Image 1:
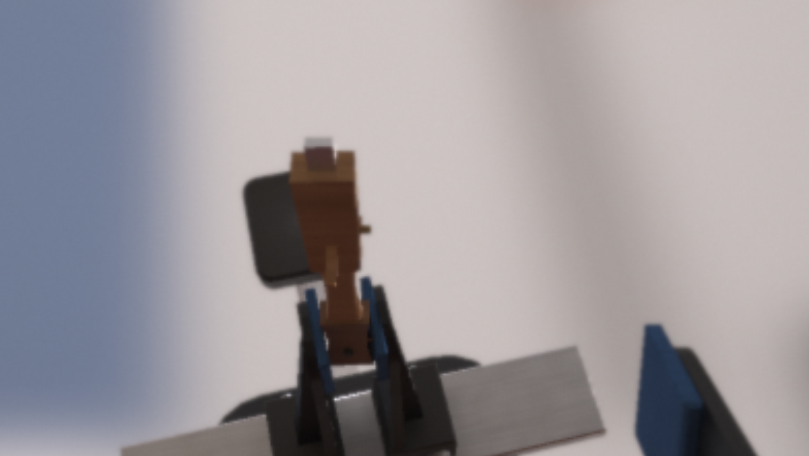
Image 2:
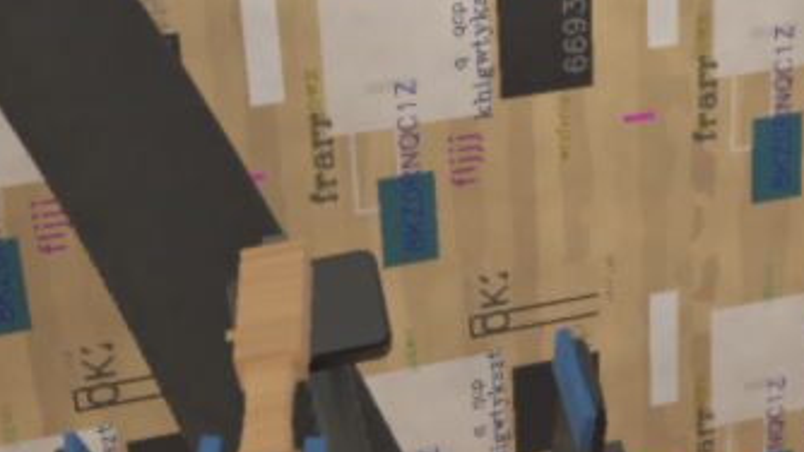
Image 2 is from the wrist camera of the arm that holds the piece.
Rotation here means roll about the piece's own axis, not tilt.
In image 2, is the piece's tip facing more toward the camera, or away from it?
away
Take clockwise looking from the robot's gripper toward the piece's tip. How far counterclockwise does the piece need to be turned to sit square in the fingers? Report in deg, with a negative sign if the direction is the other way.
-13
